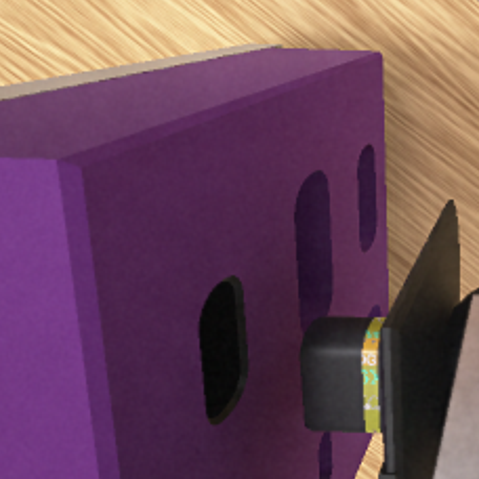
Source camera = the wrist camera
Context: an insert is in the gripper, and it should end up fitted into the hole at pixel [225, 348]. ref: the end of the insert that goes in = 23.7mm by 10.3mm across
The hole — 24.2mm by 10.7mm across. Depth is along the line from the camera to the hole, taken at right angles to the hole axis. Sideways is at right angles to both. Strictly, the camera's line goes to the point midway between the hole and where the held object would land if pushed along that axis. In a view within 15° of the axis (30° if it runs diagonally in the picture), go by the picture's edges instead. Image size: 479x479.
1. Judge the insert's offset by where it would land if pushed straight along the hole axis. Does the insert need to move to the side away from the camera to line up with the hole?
No
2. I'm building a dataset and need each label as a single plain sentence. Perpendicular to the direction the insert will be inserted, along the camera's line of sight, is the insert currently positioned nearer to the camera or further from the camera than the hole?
It is positioned further from the camera.
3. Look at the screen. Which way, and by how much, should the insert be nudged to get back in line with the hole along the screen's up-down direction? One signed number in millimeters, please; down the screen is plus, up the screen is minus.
-3.7 mm
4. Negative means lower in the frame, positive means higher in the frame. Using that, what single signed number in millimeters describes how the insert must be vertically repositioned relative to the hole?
+3.7 mm
